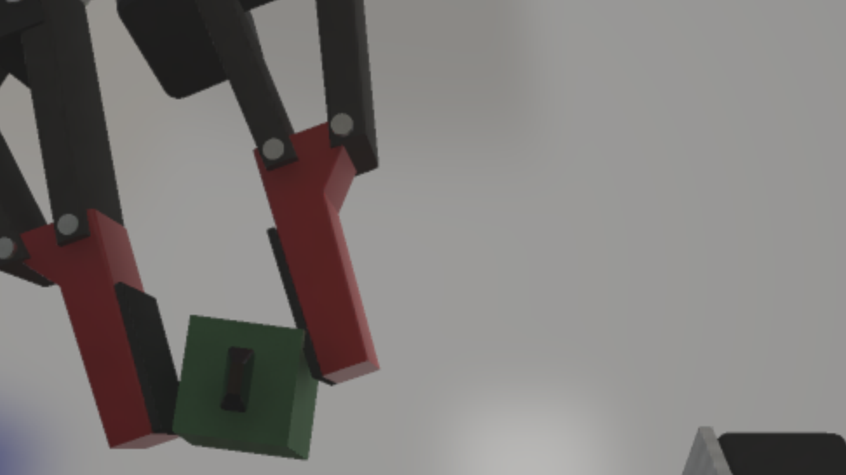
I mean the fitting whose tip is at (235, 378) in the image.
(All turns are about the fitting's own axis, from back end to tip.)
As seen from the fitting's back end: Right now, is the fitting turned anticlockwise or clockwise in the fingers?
Anticlockwise
